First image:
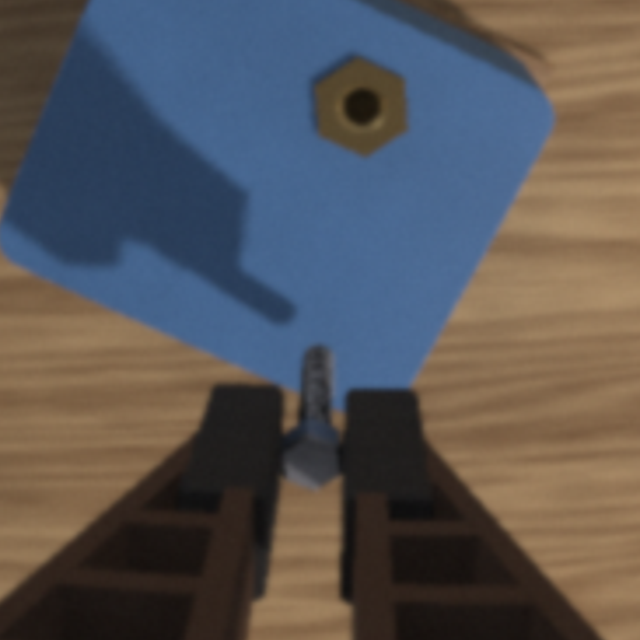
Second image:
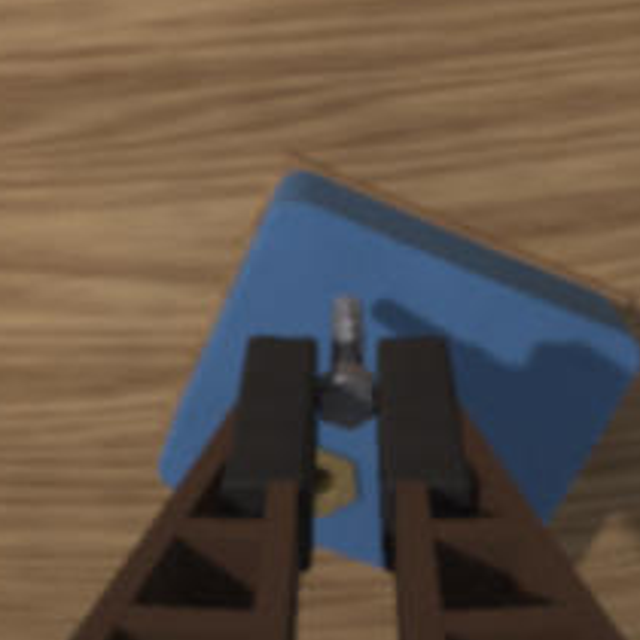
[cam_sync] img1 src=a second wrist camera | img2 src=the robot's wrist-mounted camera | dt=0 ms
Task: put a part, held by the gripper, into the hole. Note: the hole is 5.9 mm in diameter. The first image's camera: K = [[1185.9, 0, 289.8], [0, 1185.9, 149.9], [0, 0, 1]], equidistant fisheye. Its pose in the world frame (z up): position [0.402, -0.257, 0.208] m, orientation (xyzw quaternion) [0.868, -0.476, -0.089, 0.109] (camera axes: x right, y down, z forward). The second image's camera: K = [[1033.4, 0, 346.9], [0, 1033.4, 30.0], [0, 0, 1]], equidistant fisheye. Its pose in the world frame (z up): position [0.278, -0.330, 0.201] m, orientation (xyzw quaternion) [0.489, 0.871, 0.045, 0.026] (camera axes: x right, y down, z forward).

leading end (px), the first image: x=318, y=357
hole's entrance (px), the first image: x=361, y=108
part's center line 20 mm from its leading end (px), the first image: x=314, y=416
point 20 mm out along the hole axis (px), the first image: x=362, y=144
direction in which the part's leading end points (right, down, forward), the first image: [0.05, -0.25, 0.97]
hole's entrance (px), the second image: x=317, y=483
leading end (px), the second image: x=347, y=307
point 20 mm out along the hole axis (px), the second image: x=314, y=543
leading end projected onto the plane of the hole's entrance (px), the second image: x=347, y=292
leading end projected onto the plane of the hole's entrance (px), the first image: x=320, y=338

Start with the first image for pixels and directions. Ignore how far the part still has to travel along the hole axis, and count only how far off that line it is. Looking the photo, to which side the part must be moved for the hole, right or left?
Right

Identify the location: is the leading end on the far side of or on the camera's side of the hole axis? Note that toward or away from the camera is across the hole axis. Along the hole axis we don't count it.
far side

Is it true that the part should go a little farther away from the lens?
No

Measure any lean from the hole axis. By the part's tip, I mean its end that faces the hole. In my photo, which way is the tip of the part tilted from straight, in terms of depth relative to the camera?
Away from the camera

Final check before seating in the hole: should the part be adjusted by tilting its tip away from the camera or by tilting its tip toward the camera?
It should be adjusted by tilting its tip 2° toward the camera.
